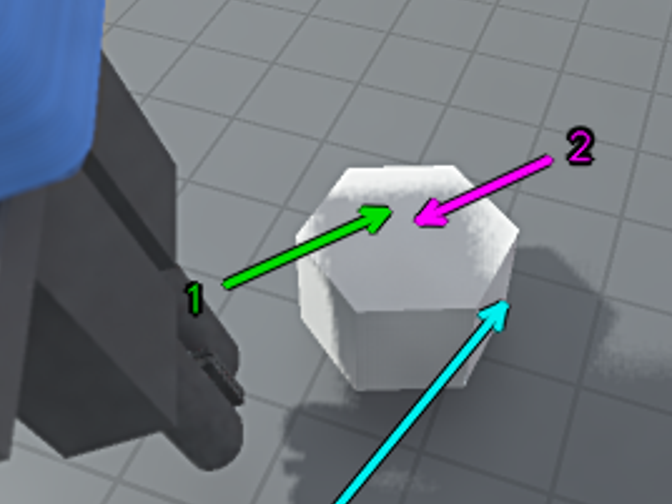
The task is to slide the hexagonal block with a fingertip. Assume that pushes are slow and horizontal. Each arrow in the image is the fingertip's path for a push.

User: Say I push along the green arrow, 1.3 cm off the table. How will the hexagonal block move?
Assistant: It slides, and turns clockwise by about 40° (seen from above).

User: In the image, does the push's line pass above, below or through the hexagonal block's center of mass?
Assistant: Above it

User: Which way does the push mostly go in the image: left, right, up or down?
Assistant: right
